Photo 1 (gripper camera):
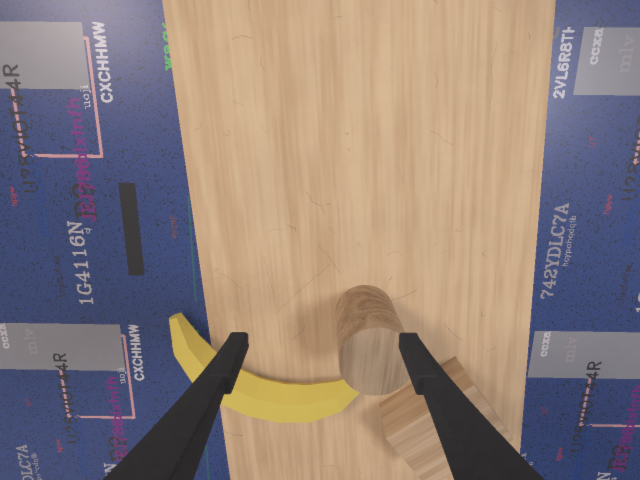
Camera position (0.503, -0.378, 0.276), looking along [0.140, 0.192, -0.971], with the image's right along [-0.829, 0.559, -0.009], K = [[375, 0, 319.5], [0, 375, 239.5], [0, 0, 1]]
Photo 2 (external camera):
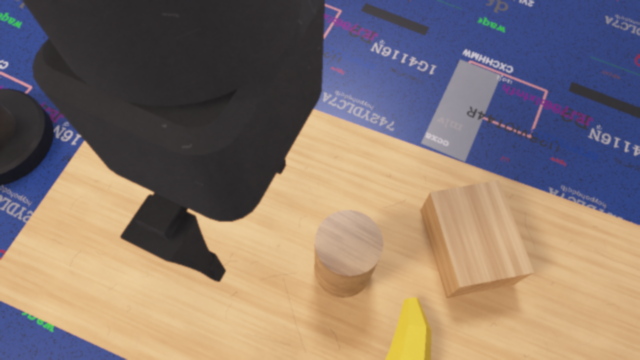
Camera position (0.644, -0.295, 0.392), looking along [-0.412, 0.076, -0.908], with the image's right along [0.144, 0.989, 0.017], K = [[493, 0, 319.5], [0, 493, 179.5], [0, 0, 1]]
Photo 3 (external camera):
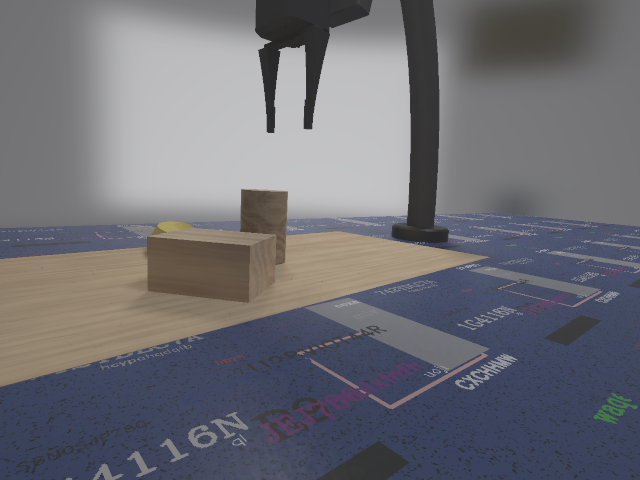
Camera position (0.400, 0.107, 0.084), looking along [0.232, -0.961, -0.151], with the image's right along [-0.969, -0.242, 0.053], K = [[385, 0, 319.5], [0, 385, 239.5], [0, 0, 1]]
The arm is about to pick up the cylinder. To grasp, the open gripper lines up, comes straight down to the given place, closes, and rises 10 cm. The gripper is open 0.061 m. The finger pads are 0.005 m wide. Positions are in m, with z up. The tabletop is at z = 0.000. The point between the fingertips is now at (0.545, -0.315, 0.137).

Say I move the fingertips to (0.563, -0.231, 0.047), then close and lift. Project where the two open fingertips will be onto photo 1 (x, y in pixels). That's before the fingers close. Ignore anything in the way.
(325, 380) and (414, 380)

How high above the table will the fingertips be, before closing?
0.047 m

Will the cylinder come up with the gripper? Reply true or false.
false

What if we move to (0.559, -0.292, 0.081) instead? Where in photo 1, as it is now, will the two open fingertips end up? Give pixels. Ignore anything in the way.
(273, 333) and (380, 333)

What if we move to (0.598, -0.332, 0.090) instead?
(169, 323) and (281, 323)

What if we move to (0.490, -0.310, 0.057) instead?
(354, 234) and (456, 234)

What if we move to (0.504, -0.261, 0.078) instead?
(382, 323) and (489, 324)
